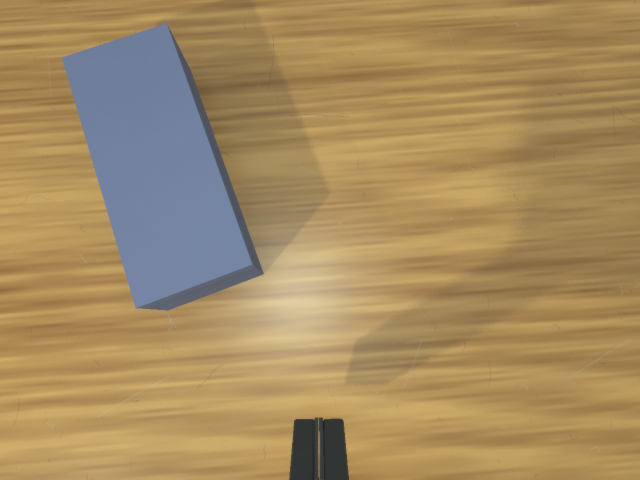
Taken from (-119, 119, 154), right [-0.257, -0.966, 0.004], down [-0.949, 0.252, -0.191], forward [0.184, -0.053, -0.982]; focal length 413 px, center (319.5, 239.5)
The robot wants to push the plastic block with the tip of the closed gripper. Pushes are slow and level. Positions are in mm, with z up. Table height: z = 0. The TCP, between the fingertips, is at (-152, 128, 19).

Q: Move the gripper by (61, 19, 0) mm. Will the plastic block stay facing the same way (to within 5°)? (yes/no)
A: yes

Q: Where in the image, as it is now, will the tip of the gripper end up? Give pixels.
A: (215, 257)

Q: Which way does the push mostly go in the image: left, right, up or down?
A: up

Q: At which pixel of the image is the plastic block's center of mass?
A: (167, 170)
